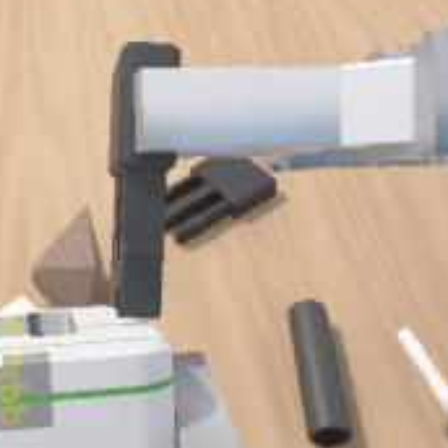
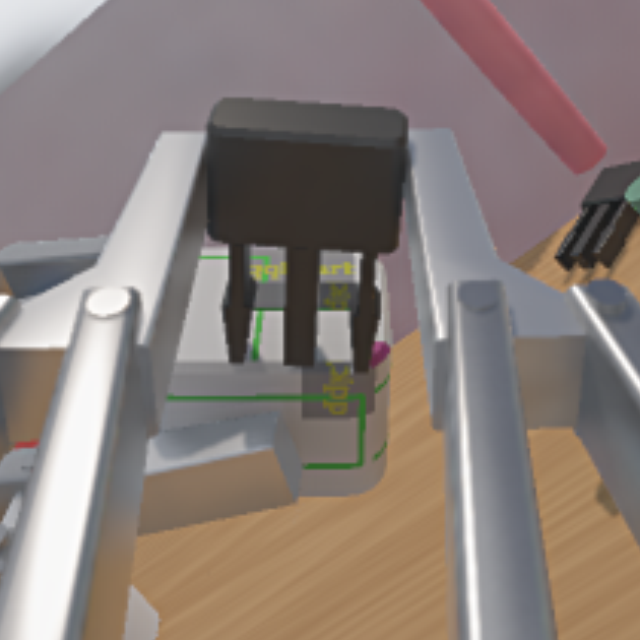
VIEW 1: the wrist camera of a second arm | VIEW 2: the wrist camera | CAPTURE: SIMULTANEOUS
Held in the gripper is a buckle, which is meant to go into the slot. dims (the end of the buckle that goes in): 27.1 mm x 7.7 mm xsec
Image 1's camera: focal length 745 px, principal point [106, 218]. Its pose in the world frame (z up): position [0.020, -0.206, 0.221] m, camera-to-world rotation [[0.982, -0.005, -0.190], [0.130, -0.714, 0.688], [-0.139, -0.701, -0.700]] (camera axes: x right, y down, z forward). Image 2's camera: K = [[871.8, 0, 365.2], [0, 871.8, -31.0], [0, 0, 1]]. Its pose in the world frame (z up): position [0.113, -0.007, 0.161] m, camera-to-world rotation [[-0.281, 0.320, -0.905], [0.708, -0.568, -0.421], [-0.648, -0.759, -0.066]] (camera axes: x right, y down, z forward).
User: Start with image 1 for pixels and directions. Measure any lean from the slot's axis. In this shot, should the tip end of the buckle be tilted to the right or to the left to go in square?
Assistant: It should be tilted to the right.

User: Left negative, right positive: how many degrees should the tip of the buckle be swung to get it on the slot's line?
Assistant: 5.4°

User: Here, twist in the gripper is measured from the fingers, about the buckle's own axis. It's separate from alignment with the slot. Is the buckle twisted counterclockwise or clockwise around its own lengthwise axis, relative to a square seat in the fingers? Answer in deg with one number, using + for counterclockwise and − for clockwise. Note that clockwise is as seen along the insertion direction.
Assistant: -4.0

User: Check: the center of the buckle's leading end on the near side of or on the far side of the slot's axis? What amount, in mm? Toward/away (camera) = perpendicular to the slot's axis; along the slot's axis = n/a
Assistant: 3 mm to the far side

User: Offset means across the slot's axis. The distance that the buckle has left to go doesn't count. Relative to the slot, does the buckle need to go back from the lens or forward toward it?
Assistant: Forward toward the lens, 3 mm.

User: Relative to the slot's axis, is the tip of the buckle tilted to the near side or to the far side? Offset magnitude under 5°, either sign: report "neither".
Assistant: neither

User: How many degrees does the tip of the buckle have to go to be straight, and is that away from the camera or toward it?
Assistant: 2.2°, away from the camera

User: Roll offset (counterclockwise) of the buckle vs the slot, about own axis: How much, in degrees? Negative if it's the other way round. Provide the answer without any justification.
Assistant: -3.8

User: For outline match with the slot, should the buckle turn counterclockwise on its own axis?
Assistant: yes

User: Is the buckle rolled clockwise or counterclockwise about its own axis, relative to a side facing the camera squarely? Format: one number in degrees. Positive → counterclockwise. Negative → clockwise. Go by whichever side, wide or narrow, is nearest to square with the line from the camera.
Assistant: 5.6
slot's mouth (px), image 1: [51, 322]
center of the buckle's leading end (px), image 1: [133, 310]
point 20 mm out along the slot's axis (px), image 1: [45, 217]
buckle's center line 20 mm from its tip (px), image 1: [137, 207]
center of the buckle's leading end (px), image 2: [300, 351]
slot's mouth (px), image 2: [297, 296]
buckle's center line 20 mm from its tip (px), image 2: [303, 262]
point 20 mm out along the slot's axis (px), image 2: [297, 206]
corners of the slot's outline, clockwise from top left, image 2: [227, 282], [368, 282], [370, 311], [221, 311]
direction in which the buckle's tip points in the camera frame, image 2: [-0.06, 0.92, 0.39]
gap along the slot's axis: 1 mm
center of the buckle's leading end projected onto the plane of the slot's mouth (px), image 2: [300, 355]
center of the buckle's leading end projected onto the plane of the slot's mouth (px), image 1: [133, 315]

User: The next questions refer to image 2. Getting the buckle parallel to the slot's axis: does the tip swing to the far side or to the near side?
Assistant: near side

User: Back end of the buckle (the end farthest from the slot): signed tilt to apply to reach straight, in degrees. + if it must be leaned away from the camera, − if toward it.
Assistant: 5.7°

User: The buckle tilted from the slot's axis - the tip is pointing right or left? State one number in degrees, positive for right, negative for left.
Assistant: -1.5
